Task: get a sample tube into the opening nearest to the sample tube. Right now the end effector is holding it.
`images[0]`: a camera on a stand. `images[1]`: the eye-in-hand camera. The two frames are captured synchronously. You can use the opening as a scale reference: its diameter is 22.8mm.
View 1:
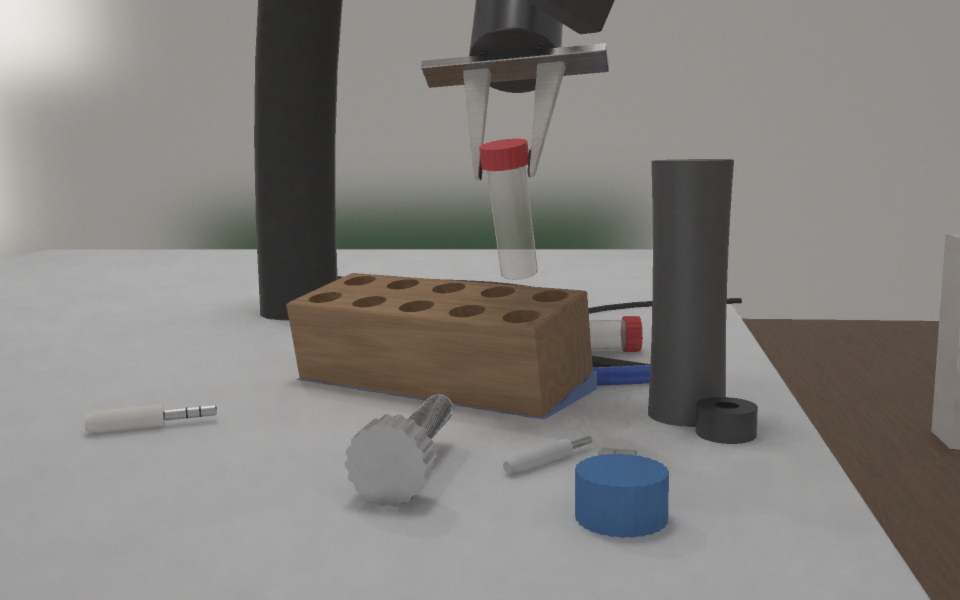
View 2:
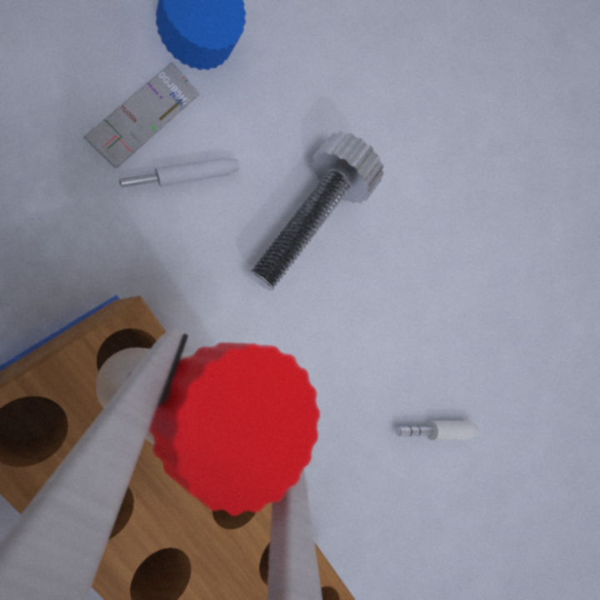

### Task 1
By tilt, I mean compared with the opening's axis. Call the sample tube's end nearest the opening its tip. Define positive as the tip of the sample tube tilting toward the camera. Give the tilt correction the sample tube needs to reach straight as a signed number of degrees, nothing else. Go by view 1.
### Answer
3

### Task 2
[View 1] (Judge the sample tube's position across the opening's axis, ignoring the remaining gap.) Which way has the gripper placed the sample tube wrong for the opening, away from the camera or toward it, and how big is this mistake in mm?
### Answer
Away from the camera, 6 mm.

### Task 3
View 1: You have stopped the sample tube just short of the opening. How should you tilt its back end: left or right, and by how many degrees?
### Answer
Right, 2°

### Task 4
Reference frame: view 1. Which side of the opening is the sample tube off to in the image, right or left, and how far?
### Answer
Right, 1 mm
